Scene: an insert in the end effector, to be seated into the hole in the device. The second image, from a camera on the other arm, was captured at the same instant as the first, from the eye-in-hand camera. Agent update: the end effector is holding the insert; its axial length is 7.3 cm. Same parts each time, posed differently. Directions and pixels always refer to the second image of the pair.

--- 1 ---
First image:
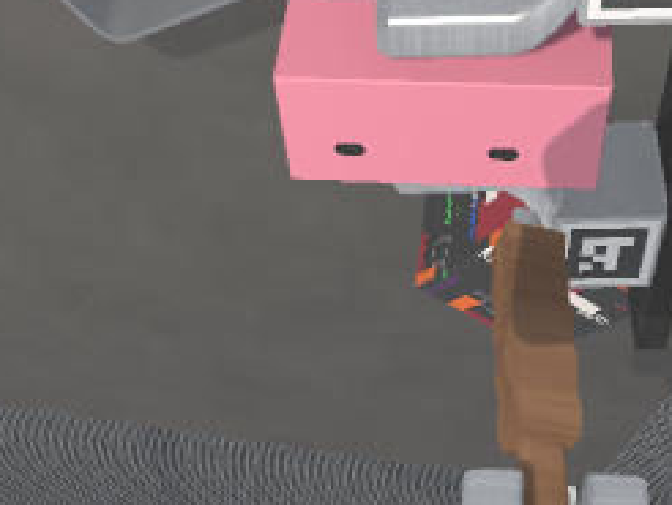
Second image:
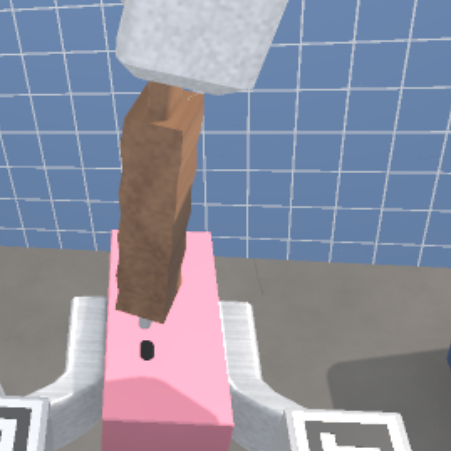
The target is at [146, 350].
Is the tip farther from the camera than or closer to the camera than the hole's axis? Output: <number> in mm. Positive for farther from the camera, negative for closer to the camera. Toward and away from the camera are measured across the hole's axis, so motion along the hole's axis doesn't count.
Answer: -3.4
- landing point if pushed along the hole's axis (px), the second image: [143, 365]

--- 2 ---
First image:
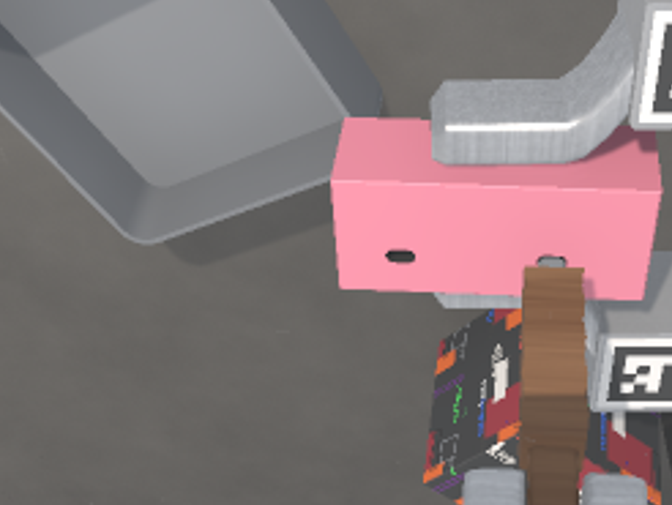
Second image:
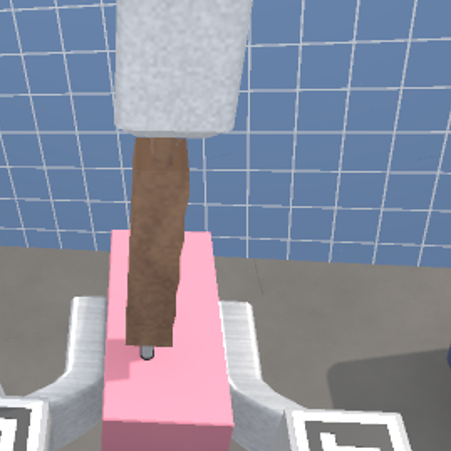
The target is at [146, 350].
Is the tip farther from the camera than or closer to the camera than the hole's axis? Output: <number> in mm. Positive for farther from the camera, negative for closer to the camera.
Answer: 0.0
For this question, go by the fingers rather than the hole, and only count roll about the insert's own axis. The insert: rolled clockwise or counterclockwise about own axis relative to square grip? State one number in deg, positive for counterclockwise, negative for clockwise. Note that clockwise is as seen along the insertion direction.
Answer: 0
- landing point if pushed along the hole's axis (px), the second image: [146, 350]

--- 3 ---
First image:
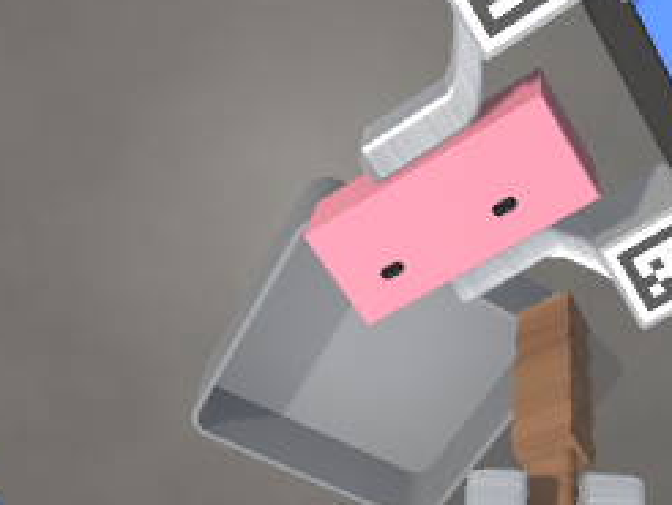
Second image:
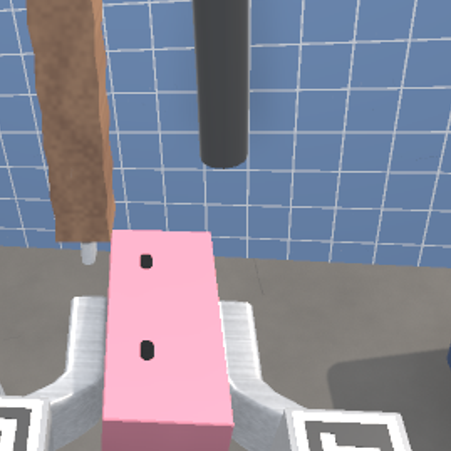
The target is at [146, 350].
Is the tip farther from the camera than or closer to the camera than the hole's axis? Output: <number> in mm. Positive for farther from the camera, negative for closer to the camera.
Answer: -3.1
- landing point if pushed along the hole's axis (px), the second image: [90, 362]

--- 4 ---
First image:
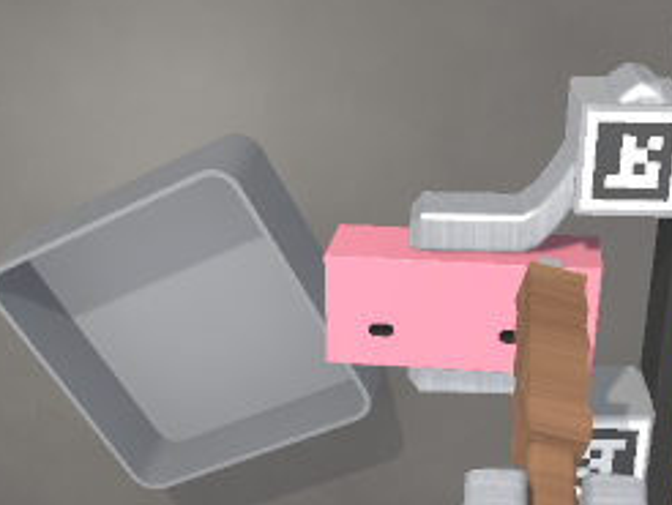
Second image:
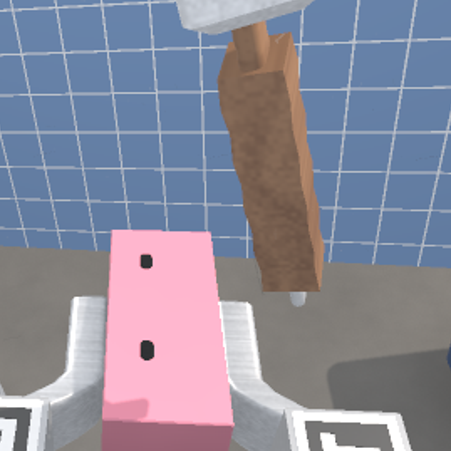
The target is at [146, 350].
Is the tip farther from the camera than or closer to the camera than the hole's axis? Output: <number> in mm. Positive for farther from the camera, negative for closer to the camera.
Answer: -1.0
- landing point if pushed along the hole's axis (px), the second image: [276, 379]

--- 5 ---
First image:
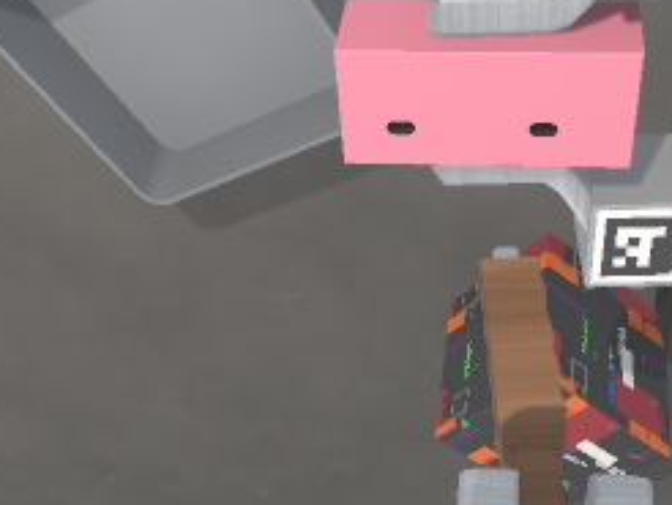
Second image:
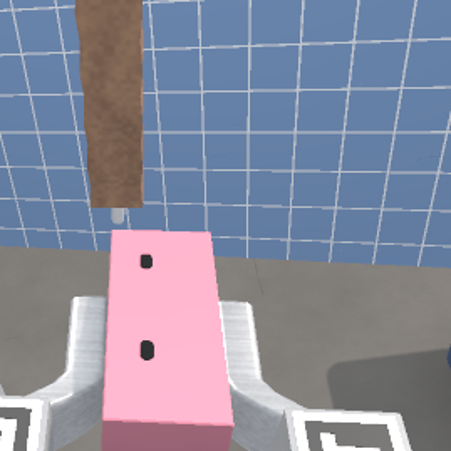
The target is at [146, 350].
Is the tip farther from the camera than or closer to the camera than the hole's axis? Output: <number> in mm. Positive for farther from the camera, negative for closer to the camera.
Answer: 4.9
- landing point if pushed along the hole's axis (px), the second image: [115, 326]
